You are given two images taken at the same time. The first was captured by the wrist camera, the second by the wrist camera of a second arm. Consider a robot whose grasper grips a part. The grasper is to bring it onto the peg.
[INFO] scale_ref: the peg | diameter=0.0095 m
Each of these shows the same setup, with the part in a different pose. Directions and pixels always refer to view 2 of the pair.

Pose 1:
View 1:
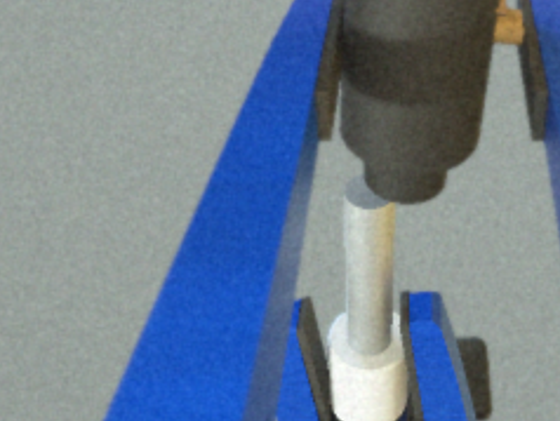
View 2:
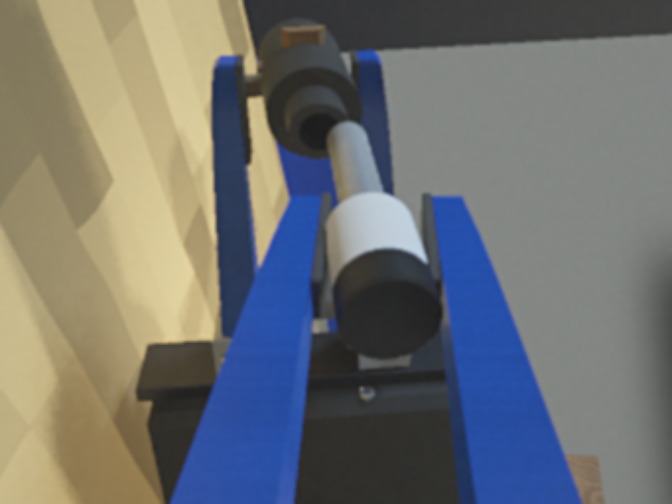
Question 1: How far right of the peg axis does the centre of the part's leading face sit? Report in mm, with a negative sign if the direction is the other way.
-6.0
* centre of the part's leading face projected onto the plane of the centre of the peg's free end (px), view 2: (320, 136)

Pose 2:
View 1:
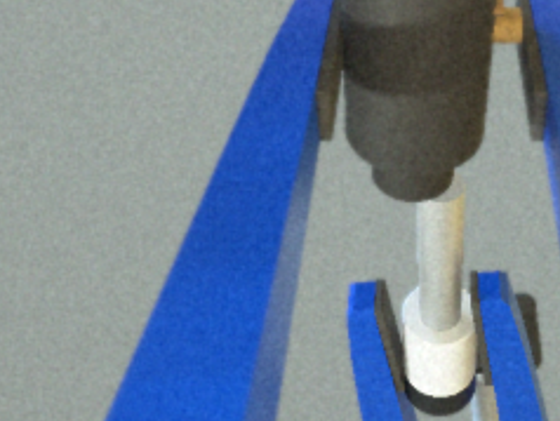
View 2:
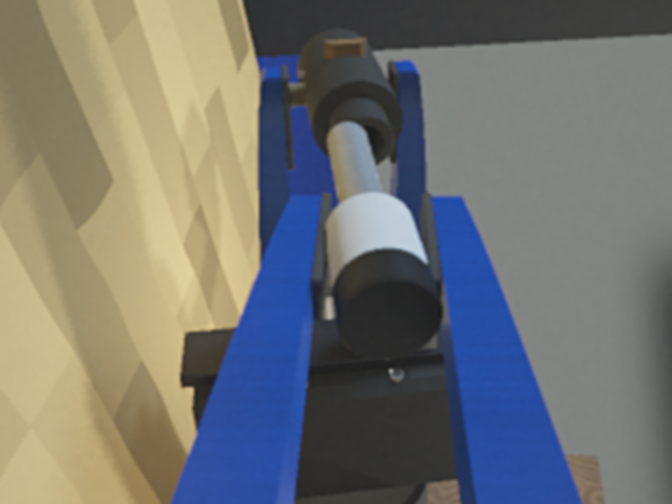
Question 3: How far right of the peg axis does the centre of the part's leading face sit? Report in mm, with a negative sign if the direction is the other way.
4.2
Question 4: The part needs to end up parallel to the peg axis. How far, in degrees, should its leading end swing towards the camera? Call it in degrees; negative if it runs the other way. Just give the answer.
1.9
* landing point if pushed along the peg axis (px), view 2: (369, 158)

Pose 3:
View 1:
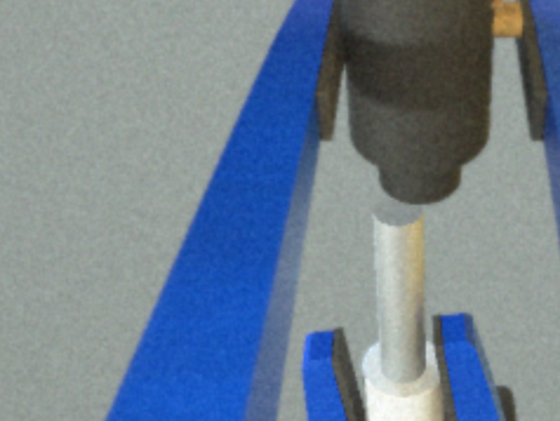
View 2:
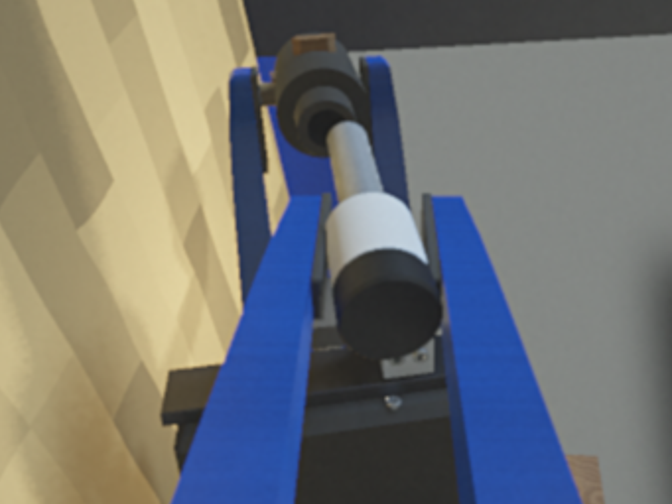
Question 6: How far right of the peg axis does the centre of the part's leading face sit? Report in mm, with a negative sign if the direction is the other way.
-4.1
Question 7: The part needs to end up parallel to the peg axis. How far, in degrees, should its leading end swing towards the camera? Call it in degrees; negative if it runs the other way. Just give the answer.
-4.9
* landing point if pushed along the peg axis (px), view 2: (329, 141)
